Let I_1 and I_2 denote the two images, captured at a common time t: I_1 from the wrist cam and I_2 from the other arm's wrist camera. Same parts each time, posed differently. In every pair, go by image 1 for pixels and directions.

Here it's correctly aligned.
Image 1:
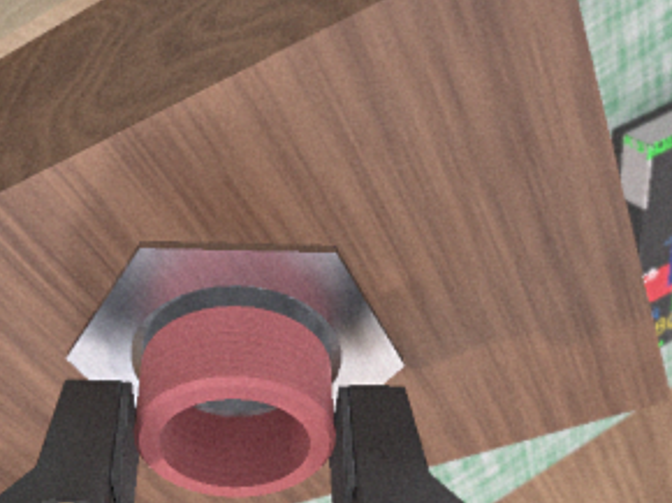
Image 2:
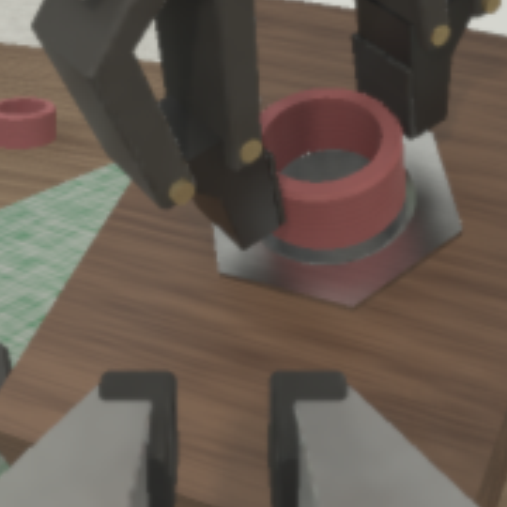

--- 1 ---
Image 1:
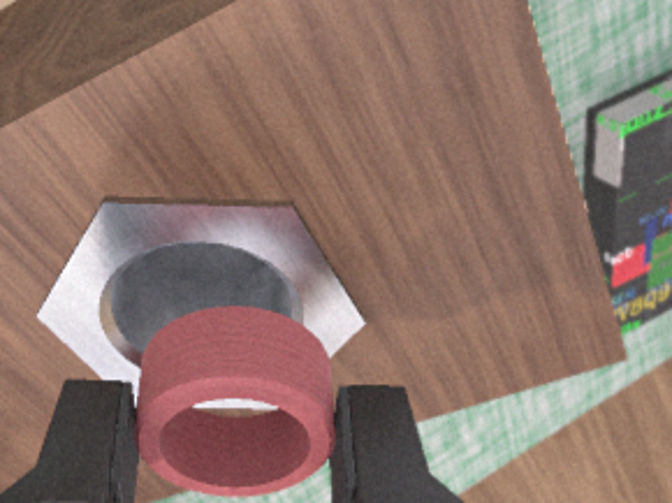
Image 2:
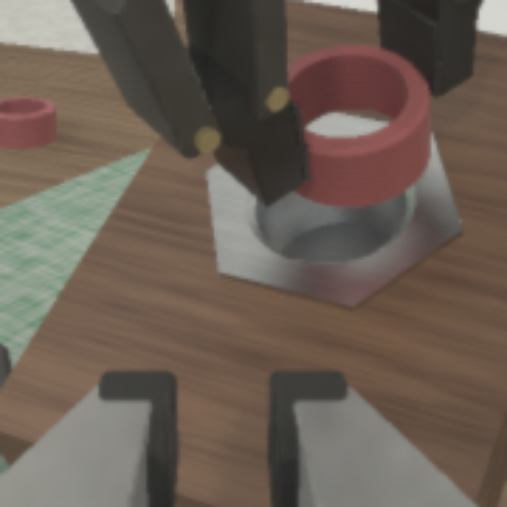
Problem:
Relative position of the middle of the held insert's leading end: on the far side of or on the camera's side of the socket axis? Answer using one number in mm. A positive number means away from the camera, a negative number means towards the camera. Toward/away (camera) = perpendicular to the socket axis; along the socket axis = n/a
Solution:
1.1

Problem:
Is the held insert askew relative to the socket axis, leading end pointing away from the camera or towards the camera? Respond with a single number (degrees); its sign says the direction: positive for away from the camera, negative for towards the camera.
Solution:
0

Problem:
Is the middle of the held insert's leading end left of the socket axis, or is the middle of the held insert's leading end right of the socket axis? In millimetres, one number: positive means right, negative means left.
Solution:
6.7
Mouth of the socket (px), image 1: (201, 319)
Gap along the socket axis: 11.8 mm

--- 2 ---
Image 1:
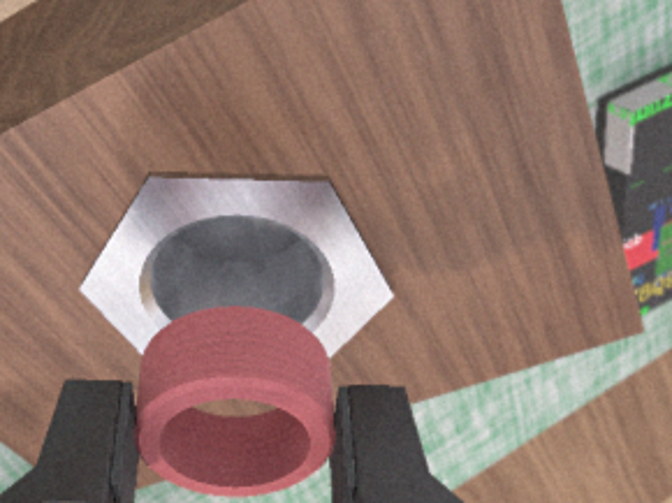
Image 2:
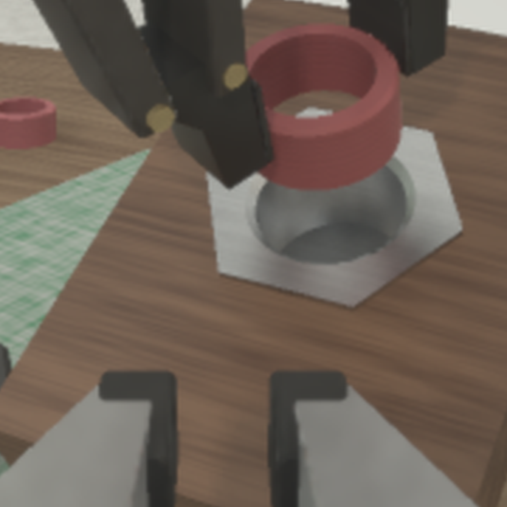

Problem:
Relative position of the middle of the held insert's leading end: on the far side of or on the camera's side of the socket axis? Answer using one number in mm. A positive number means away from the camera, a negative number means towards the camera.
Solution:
-0.1

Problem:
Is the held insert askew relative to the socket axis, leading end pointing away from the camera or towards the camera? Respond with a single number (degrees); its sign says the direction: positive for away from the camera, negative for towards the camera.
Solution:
0

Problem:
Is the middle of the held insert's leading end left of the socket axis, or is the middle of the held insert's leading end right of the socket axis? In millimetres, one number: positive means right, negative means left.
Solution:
0.0
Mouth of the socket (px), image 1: (237, 292)
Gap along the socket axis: 20.7 mm

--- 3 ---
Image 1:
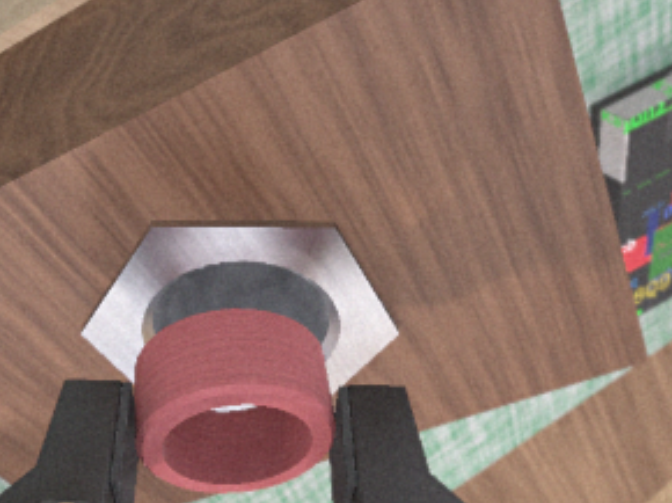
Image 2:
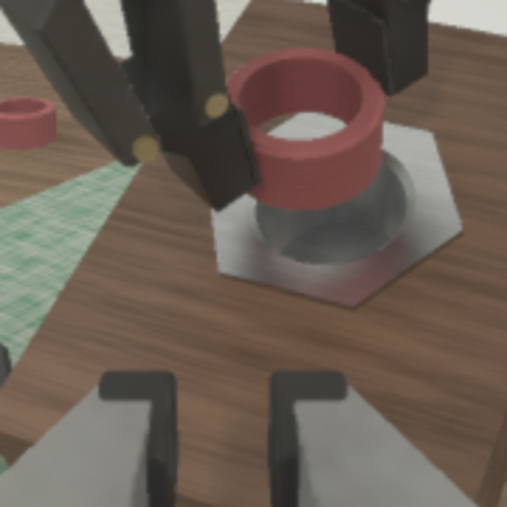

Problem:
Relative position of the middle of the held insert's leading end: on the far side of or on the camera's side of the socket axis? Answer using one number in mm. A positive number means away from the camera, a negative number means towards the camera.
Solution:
-4.5

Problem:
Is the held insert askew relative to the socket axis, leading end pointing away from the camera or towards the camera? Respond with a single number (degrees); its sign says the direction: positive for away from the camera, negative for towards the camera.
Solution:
-3

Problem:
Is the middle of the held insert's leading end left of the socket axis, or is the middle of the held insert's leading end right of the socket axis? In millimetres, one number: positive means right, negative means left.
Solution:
-2.2
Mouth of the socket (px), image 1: (241, 333)
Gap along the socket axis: 13.0 mm

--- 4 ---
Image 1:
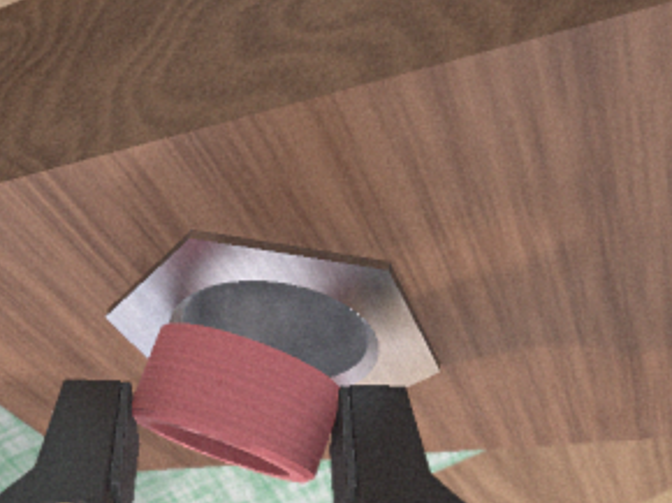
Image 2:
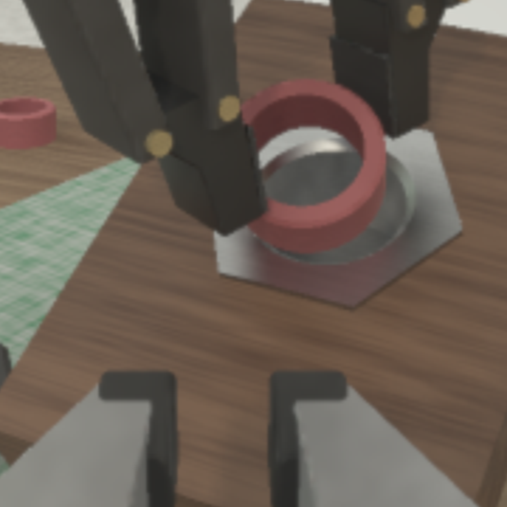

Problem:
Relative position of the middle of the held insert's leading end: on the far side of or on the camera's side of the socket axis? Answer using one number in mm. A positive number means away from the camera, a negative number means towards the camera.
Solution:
-2.6

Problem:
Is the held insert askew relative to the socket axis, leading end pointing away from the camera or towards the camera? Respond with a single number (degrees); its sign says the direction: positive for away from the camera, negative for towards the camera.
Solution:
-17

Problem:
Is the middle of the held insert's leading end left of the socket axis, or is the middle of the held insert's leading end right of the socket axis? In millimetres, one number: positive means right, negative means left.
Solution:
-3.3
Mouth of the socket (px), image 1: (273, 344)
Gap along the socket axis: 6.4 mm

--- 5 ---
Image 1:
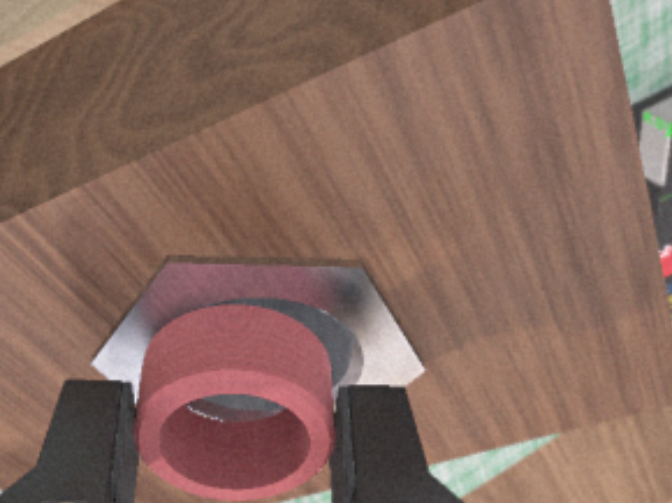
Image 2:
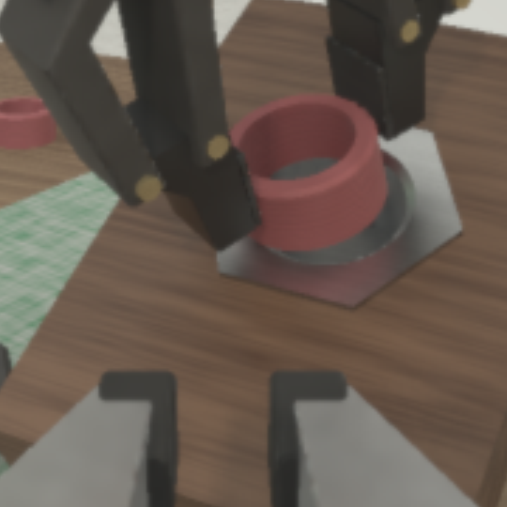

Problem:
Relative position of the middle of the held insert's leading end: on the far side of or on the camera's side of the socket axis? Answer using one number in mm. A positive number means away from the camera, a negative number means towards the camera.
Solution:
-1.3

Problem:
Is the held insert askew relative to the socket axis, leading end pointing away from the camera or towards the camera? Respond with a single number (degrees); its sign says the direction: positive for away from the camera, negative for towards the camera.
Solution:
7

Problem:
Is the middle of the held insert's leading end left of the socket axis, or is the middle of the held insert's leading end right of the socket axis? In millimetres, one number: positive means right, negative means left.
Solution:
-4.1
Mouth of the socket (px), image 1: (259, 367)
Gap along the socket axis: 2.9 mm
